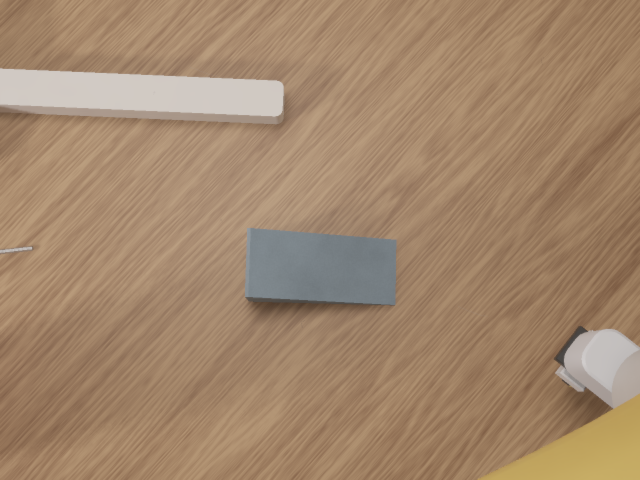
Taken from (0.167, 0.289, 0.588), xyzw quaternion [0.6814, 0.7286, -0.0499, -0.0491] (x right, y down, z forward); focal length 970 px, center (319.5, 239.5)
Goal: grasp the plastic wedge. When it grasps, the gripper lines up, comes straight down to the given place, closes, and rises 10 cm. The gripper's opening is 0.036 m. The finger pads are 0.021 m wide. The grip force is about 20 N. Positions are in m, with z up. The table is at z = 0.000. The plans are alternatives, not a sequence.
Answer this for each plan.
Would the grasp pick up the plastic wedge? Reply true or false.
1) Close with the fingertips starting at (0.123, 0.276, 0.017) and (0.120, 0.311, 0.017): false
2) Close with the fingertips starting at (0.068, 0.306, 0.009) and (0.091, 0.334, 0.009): false
